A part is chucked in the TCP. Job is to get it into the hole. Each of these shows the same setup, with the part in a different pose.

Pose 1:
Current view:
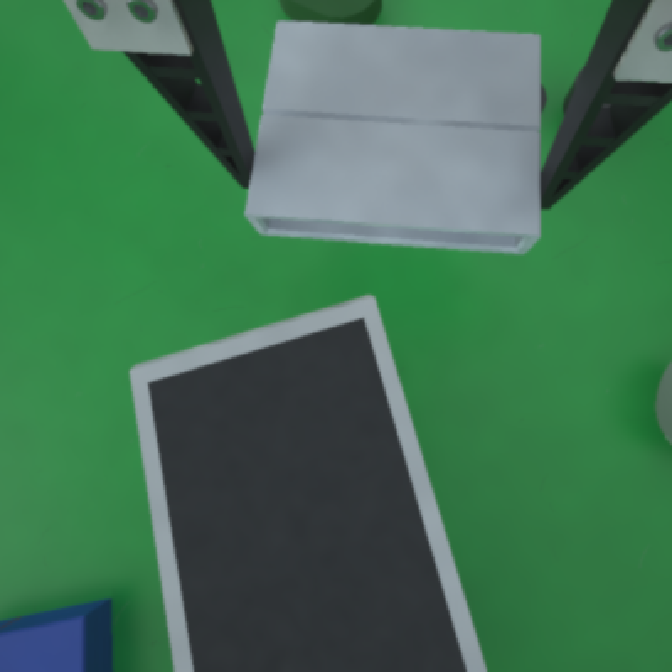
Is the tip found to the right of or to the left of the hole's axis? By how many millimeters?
29.2 mm left
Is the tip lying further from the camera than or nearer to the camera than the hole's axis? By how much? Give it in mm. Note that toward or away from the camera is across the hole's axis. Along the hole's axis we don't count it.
11.5 mm further
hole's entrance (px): (390, 235)
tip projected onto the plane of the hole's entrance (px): (271, 234)
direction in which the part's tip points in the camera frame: [-0.28, -0.92, 0.26]

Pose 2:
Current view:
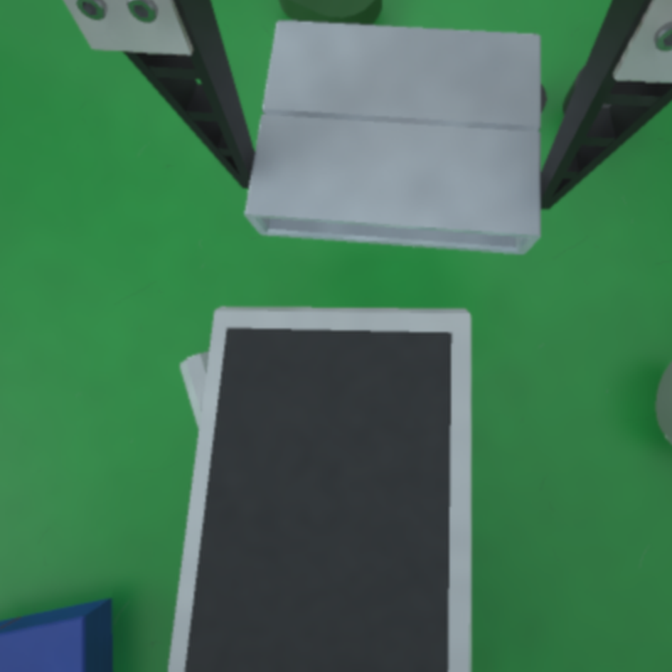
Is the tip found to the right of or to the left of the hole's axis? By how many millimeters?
10.3 mm left
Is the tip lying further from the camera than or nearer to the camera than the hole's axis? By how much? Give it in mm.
0.6 mm further
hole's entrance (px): (390, 235)
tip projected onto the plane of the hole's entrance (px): (347, 231)
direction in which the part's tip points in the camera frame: [0.05, -0.97, 0.24]
